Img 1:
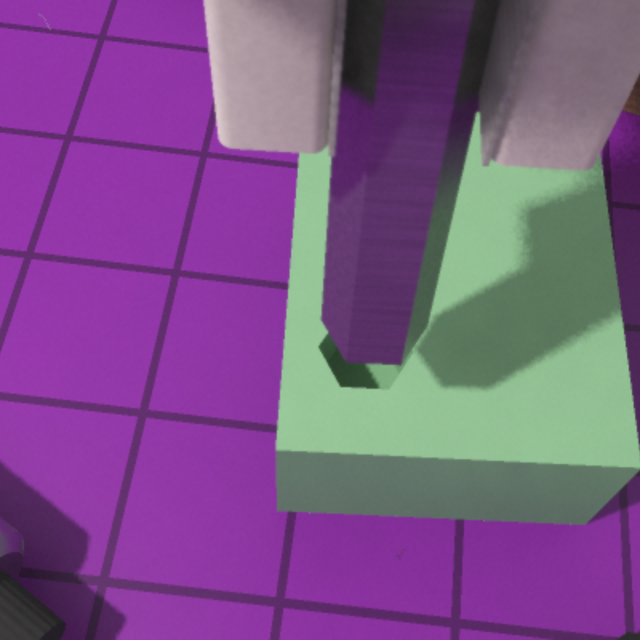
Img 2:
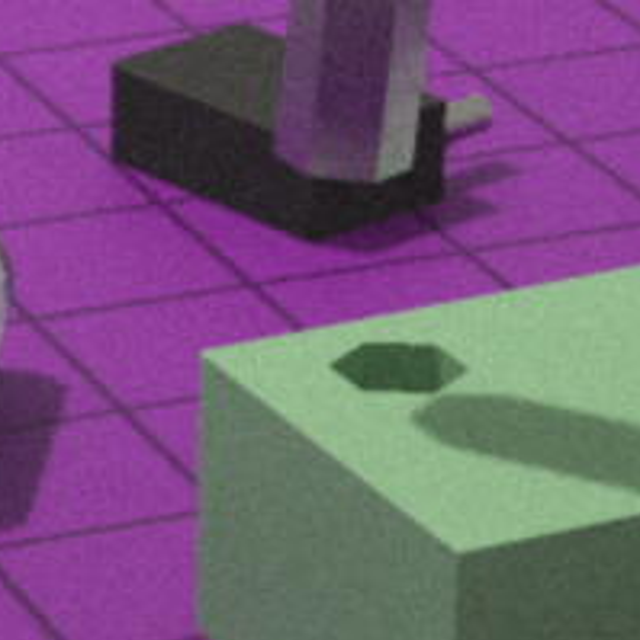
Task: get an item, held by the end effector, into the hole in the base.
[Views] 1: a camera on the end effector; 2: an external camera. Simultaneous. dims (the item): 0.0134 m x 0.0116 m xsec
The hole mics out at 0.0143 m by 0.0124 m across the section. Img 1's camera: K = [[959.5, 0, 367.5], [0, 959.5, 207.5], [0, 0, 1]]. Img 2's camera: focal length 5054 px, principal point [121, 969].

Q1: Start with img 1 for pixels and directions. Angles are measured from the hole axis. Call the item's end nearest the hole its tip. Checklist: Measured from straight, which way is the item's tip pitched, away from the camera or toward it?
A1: The tip is pitched 6° toward the camera.
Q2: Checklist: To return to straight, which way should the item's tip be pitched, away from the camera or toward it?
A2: The tip should be pitched 6° away from the camera.
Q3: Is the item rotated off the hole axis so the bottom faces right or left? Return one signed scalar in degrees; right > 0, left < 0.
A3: +1
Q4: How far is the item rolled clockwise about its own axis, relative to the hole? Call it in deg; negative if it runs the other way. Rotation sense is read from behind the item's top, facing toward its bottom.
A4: 0
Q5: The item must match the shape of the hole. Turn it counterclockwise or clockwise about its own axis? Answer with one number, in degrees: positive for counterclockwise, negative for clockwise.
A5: 0
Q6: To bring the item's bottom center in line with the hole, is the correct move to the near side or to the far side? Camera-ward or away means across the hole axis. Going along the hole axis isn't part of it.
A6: far side
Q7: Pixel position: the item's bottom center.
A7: [374, 323]
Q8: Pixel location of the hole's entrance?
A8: [365, 349]
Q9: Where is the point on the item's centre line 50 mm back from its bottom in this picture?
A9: [420, 10]
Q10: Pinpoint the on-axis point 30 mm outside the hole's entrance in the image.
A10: [383, 247]
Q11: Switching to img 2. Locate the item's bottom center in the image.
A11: [342, 160]
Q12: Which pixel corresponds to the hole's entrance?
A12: [398, 367]
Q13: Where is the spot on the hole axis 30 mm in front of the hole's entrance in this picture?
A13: [408, 81]
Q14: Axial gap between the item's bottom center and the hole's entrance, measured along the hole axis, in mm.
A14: 22.9 mm
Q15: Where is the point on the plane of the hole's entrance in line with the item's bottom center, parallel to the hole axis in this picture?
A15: [336, 378]
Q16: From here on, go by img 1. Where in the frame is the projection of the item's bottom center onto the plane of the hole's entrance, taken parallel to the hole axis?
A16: [361, 392]
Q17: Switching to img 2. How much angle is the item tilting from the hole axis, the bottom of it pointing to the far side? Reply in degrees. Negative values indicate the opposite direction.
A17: -3
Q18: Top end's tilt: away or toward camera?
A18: away
